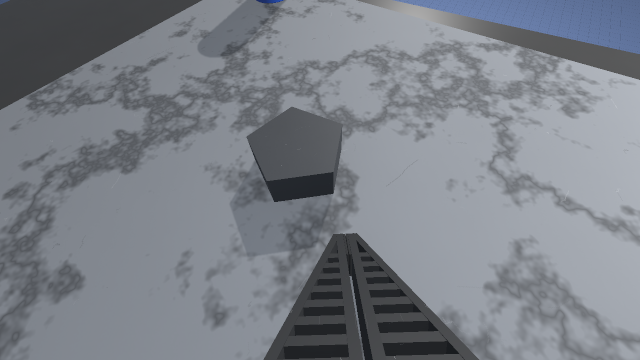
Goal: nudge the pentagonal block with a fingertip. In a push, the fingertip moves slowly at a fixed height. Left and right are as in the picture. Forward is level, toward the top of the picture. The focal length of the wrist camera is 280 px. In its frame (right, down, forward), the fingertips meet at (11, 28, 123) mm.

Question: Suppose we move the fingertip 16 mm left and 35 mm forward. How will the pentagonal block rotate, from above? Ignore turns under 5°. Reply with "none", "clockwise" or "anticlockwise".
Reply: none
